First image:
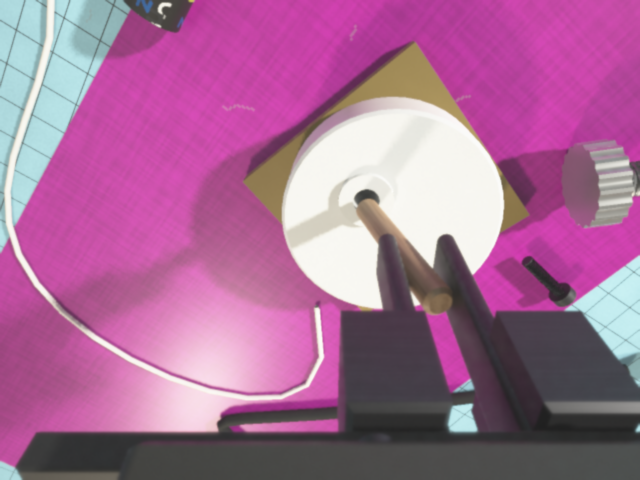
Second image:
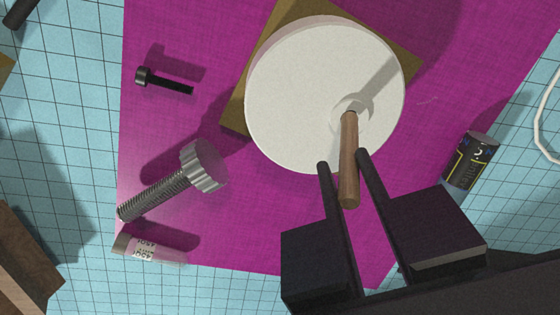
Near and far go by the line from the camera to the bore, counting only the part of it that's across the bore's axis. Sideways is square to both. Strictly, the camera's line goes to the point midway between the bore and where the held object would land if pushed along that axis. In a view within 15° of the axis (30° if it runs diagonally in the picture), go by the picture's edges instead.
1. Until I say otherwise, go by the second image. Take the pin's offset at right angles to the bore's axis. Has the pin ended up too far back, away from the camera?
No
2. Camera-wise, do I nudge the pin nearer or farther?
farther
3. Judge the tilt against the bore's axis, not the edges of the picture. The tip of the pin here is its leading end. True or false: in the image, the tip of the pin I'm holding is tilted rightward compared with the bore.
True
